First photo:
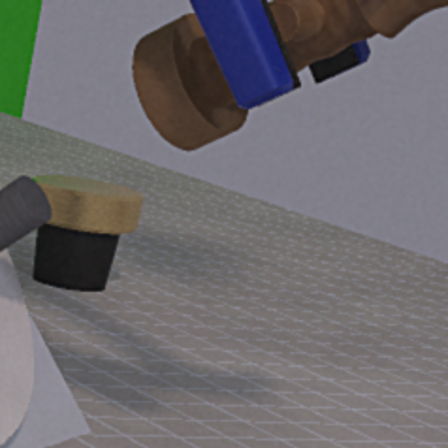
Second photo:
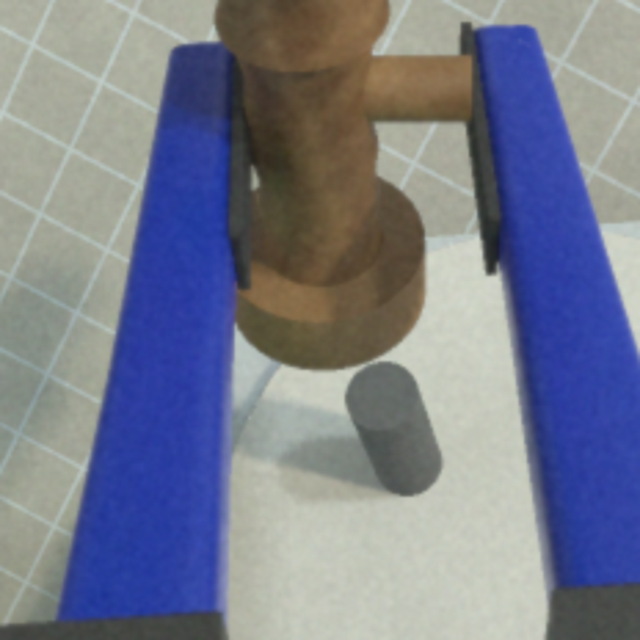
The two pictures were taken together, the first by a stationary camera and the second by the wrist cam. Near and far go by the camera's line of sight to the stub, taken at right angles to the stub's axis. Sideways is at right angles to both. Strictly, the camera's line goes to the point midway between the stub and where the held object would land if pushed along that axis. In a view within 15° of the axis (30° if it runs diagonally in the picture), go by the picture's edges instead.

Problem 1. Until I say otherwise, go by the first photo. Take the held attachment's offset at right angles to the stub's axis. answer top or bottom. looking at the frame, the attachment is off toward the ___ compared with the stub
top

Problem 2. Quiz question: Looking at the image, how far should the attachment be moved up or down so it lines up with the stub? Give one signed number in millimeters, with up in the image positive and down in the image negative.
-2 mm

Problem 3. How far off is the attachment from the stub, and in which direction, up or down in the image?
2 mm up

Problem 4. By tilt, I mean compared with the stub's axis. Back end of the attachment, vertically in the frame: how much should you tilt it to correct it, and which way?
6.8°, up

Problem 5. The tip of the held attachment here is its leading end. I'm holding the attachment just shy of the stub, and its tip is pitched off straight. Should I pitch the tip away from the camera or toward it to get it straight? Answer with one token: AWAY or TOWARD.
TOWARD

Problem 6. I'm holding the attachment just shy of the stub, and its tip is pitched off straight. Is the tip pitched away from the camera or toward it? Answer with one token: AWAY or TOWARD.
AWAY
